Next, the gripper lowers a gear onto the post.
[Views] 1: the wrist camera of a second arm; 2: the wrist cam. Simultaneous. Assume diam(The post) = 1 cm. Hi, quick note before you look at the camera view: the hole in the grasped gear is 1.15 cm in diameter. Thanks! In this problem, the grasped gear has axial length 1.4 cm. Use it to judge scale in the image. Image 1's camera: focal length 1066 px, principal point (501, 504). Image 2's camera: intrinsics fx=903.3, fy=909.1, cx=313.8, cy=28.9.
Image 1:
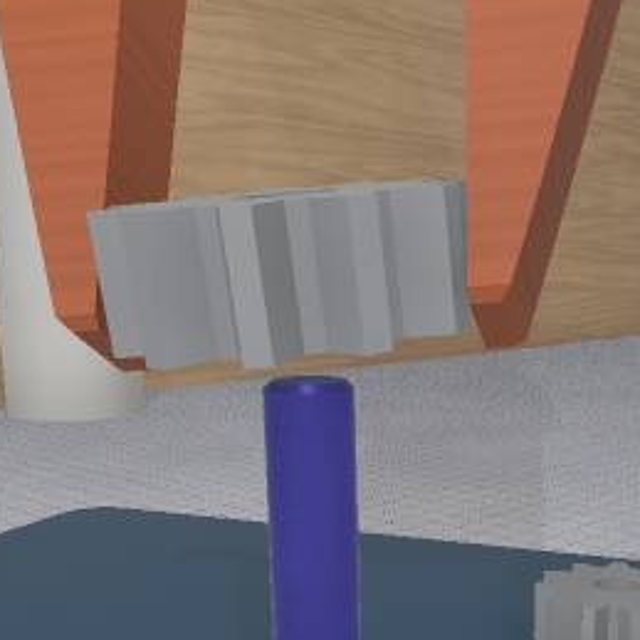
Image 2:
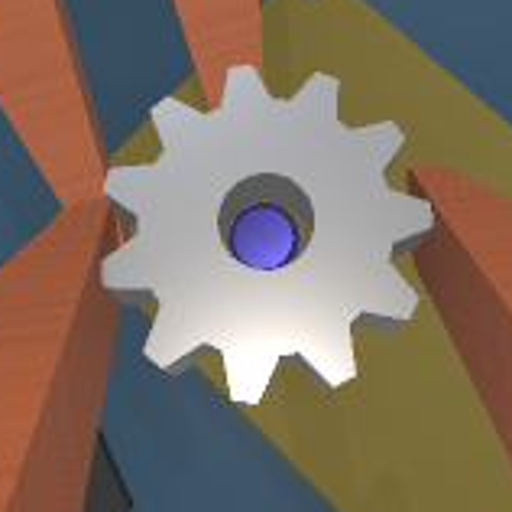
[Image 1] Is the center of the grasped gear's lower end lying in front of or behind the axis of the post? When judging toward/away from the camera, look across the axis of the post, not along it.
behind

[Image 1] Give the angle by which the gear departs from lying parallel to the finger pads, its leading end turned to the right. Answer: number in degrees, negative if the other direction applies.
-0.5

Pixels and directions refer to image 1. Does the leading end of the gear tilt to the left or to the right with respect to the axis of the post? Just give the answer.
right

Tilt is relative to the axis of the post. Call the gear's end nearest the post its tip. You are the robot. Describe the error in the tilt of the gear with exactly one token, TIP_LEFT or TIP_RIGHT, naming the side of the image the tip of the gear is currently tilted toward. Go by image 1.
TIP_RIGHT

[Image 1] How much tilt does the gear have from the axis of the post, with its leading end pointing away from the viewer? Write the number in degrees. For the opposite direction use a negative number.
4.4

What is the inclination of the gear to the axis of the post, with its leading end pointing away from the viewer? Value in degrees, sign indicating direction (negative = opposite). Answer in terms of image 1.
4.4
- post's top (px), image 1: (308, 379)
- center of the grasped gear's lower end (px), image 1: (304, 330)
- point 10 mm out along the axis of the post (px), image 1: (305, 286)
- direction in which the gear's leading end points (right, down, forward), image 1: [0.08, 0.94, 0.33]
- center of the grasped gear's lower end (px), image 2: (266, 244)
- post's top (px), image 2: (263, 238)
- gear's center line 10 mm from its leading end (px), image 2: (266, 228)
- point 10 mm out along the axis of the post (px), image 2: (257, 231)
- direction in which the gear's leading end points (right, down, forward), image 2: [-0.04, 0.41, 0.91]
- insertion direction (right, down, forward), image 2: [0.02, 0.31, 0.95]
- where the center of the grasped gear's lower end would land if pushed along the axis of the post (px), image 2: (269, 247)
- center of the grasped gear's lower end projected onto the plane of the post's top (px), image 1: (305, 378)

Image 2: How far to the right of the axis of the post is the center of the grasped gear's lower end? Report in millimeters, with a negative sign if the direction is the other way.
1

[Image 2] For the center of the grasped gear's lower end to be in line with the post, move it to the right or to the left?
left
